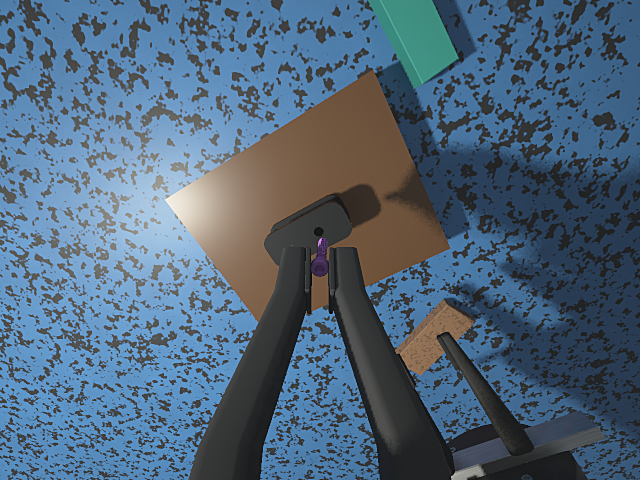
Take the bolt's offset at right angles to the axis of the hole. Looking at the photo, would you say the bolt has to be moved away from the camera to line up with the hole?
Yes
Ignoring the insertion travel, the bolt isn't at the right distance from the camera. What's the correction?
Move it farther from the camera.
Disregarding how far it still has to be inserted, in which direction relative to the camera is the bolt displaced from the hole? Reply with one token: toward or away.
toward
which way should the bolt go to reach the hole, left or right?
left
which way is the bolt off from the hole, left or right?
right
